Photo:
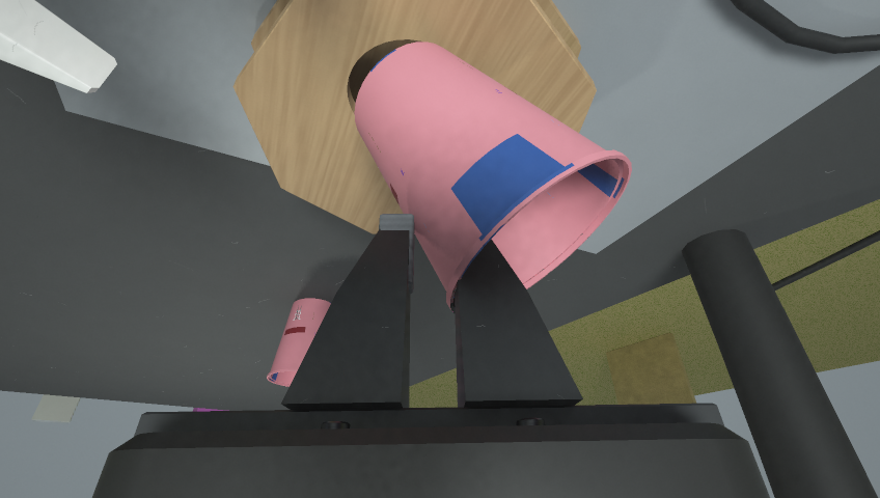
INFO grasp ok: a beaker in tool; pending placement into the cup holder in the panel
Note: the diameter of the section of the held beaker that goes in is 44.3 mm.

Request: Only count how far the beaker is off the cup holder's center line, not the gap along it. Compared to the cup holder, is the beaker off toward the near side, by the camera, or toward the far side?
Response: Toward the near side, 8.0 mm.
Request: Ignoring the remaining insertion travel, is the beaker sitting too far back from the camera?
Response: No.
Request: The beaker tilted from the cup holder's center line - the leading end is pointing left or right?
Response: Left
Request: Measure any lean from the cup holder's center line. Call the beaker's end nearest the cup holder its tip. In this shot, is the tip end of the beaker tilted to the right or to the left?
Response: It's tilted to the left.
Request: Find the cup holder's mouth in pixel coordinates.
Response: [409, 98]
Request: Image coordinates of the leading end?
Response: [408, 101]
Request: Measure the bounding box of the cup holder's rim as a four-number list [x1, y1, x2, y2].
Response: [347, 39, 469, 144]
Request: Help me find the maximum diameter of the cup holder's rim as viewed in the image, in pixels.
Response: 123 px
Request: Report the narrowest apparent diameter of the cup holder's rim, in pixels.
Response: 104 px
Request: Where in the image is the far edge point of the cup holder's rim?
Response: [407, 144]
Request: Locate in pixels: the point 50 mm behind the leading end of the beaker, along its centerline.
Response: [488, 188]
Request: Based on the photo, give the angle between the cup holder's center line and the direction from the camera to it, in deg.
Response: 37.3 degrees
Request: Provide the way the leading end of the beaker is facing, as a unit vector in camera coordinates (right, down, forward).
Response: [-0.55, -0.72, 0.43]
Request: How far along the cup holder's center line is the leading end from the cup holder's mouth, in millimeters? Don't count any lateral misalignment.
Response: 12.0 mm
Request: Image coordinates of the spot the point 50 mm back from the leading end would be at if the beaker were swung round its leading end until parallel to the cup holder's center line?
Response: [404, 206]
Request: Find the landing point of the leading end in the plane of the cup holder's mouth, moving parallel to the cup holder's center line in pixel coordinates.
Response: [409, 81]
